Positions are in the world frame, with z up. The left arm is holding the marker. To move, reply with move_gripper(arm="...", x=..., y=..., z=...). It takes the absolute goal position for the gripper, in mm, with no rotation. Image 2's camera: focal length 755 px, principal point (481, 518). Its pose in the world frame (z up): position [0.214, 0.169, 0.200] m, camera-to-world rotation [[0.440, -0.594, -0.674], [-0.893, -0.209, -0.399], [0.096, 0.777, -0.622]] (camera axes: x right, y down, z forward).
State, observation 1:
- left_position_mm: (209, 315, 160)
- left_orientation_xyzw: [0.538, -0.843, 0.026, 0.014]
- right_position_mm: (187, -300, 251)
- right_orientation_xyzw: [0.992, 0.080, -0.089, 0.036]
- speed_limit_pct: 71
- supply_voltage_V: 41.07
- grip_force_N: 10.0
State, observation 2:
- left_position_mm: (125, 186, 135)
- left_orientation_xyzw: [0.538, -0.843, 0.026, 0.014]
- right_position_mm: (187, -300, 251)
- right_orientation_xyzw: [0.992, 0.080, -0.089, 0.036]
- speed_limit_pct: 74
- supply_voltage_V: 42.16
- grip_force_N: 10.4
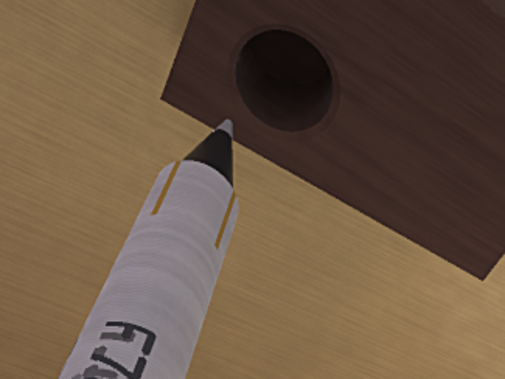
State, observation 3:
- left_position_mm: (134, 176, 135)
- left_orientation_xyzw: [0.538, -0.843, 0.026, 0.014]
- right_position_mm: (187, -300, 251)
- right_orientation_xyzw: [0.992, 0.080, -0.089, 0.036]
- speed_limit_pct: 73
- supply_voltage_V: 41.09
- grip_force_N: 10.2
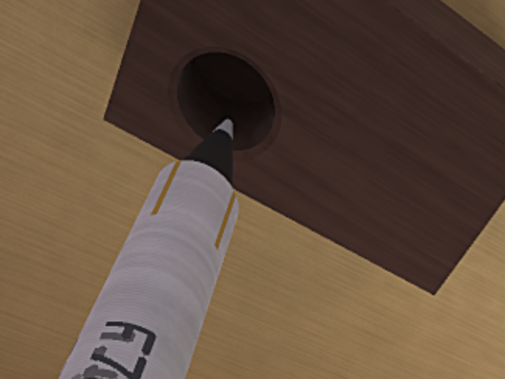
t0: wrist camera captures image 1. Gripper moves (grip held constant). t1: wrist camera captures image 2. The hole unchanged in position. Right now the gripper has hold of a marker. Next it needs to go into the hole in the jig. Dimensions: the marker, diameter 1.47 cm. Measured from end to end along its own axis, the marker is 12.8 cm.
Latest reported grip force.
10.2 N

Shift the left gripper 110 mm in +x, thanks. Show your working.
Now at (134, 176, 135)
Move by (110, 0, 0)
x: 134 + 110 = 244
y: 176 + 0 = 176
z: 135 + 0 = 135
=> move_gripper(arm="left", x=244, y=176, z=135)

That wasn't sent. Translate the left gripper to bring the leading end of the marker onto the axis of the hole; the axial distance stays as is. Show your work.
Now at (134, 176, 135)
Move by (1, 1, 0)
x: 134 + 1 = 135
y: 176 + 1 = 177
z: 135 + 0 = 135
=> move_gripper(arm="left", x=135, y=177, z=135)

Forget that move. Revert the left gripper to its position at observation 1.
move_gripper(arm="left", x=209, y=315, z=160)
